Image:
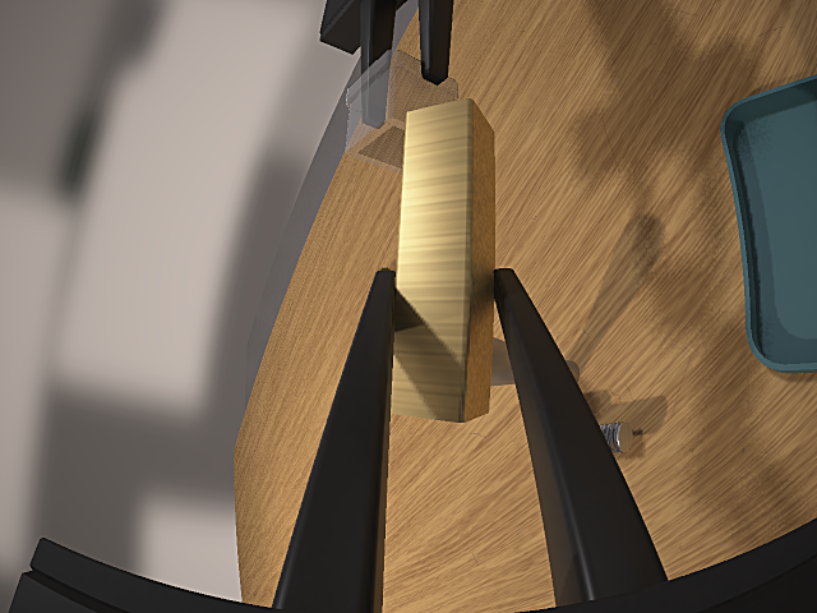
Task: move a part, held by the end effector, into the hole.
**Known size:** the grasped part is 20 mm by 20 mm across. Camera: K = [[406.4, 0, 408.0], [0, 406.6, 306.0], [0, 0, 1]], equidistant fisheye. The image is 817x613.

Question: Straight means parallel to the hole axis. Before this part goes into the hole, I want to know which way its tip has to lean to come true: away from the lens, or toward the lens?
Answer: Away from the lens

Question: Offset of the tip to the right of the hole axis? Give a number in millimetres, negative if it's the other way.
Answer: +15.8

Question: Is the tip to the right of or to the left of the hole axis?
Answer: right

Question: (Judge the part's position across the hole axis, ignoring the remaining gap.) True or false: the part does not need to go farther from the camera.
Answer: False

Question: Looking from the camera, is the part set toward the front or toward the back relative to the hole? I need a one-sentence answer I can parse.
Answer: It is set toward the front.

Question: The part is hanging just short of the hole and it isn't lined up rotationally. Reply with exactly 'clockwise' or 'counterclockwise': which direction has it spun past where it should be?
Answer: clockwise

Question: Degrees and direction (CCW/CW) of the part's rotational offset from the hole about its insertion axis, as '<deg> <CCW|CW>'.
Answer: 24 CW

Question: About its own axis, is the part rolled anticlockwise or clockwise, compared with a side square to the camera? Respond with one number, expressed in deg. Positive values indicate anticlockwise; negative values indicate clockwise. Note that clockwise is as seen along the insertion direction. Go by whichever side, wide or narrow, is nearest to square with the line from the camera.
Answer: +24

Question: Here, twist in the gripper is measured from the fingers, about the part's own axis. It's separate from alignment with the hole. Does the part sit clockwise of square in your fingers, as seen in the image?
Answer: No

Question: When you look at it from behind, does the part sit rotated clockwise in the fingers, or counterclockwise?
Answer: counterclockwise

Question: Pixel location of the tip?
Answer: [451, 122]

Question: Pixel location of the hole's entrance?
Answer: [399, 150]

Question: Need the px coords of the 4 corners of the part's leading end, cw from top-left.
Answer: [403, 112], [471, 97], [495, 133], [435, 144]

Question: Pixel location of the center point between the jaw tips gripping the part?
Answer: [444, 279]

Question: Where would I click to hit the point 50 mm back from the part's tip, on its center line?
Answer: [446, 295]

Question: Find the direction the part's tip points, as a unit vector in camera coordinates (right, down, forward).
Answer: [0.05, -0.99, 0.10]

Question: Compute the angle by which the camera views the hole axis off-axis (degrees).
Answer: 59°

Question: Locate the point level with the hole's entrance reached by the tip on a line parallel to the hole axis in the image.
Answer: [451, 116]

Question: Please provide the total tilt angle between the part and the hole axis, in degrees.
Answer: 4°
